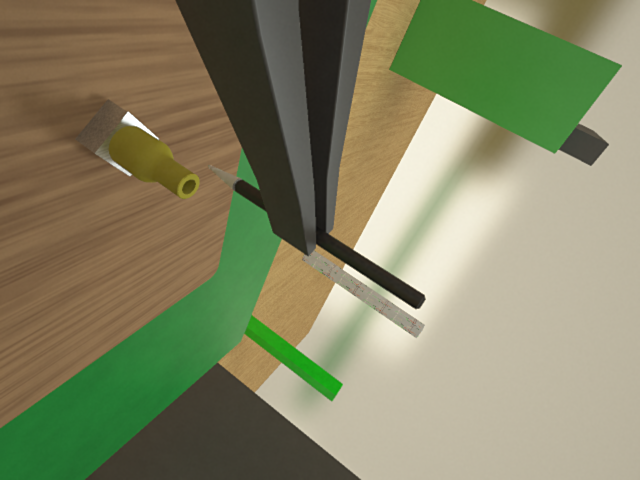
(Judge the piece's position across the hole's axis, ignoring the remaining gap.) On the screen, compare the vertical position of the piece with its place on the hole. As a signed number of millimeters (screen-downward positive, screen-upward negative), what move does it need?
+11.9 mm

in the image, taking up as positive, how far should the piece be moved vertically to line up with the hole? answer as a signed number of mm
-11.9 mm

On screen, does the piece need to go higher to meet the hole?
No

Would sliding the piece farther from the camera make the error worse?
No
